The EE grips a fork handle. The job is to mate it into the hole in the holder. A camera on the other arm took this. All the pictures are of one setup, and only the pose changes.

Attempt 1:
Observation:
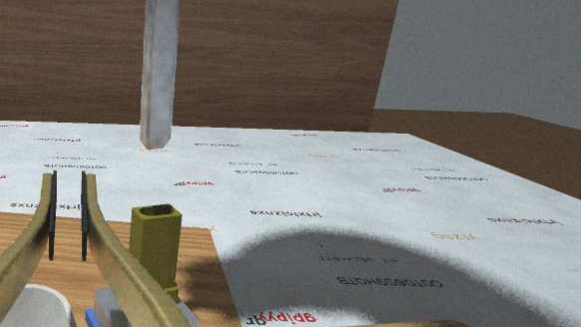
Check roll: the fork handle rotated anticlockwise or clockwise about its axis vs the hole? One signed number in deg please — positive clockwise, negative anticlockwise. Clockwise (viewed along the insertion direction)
3
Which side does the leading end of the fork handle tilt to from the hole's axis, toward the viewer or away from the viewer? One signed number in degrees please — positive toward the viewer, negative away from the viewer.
-6
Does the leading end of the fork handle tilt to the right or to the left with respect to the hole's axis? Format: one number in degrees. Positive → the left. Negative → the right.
-1
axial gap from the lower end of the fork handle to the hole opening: 28.8 mm

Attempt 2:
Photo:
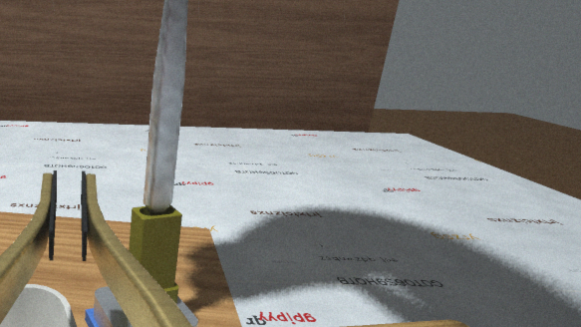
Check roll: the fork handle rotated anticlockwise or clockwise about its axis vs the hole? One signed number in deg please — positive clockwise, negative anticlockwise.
0
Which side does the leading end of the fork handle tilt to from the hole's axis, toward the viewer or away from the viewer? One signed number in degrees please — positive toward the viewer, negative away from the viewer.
0
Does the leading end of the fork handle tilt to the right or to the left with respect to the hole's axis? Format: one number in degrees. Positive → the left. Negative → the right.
0
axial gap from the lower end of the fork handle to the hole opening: 0.1 mm

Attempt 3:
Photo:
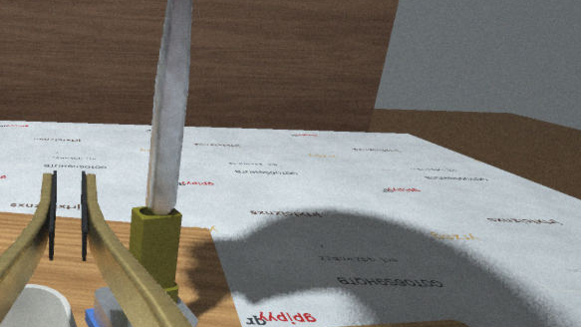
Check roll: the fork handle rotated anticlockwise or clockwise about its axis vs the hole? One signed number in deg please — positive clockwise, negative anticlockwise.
10
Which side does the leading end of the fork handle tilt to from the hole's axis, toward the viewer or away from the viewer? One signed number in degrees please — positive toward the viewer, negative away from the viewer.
0
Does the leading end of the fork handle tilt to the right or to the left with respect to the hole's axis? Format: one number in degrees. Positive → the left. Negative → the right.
0
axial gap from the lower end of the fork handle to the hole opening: 0.1 mm

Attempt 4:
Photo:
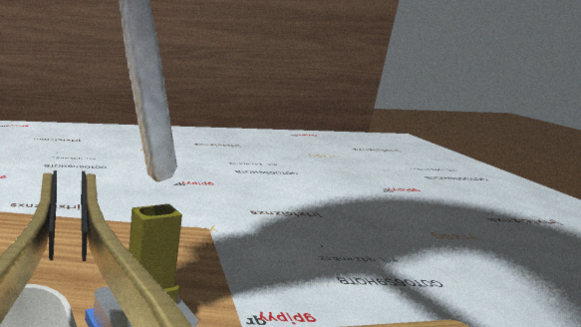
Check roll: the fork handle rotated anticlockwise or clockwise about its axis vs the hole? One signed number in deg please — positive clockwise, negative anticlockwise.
0
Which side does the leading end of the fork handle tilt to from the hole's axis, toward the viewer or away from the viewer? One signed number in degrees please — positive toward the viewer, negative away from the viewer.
-7
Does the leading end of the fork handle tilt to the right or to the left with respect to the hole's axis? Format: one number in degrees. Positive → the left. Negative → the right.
-13
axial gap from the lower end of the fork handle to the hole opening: 15.5 mm

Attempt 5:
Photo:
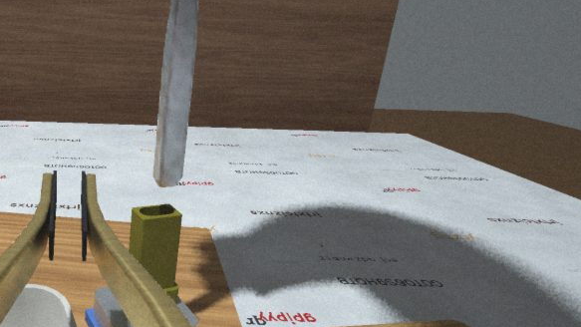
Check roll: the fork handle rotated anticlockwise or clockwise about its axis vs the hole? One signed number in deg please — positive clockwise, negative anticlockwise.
2
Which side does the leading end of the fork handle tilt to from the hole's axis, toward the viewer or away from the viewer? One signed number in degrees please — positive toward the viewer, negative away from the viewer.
0
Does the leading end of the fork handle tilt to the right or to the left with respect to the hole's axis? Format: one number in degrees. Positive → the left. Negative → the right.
0
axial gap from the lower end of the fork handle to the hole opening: 11.6 mm

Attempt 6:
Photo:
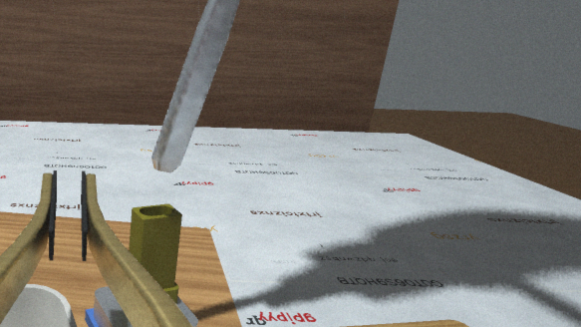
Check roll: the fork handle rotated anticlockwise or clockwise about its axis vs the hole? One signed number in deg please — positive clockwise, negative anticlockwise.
0
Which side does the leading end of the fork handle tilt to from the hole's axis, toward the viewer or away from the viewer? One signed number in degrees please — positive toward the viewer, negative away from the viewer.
4
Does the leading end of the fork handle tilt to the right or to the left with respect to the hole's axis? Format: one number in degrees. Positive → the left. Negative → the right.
14
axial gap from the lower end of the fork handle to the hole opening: 21.0 mm

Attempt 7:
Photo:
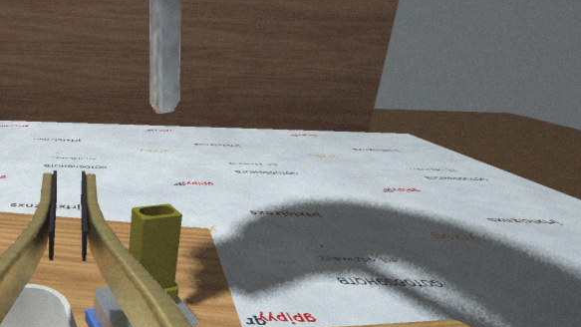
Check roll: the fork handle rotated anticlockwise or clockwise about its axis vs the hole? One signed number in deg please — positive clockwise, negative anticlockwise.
-10
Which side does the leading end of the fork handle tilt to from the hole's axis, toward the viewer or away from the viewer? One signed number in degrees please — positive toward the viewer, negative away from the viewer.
-3
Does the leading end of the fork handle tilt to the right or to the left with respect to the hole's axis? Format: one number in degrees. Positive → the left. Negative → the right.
-5
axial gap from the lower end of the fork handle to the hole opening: 43.3 mm

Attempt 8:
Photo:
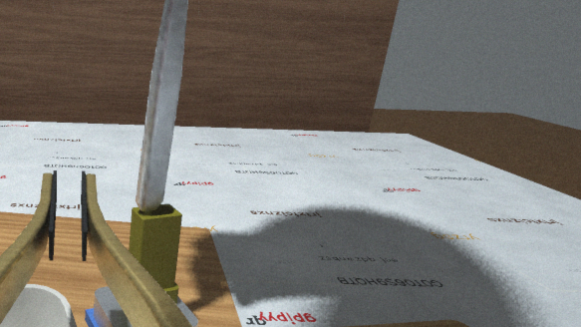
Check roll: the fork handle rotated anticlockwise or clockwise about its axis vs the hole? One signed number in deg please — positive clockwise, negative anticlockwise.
-9
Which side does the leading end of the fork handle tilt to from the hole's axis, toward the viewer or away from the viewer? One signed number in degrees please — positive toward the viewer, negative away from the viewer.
0
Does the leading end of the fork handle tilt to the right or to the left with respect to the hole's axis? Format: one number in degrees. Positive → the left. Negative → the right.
3
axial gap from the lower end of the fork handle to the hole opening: 1.6 mm
